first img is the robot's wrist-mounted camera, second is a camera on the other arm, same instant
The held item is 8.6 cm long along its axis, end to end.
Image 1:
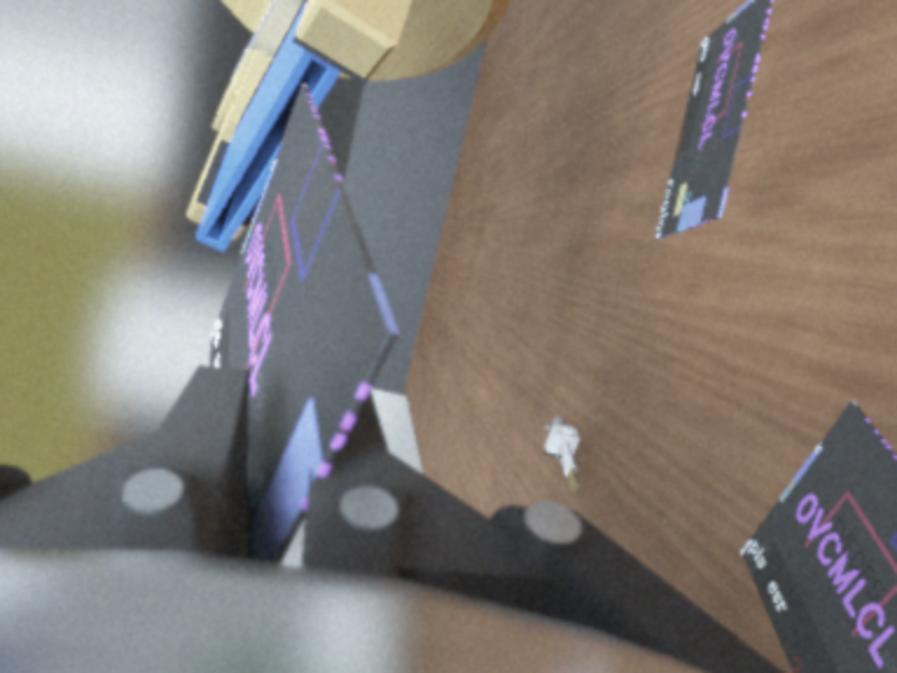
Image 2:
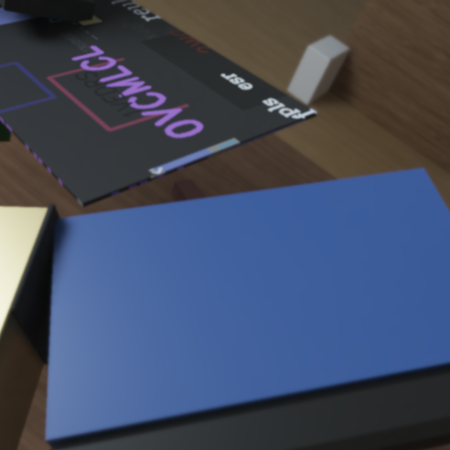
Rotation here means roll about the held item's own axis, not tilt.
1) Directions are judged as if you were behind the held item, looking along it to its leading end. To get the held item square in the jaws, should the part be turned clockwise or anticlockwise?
Anticlockwise
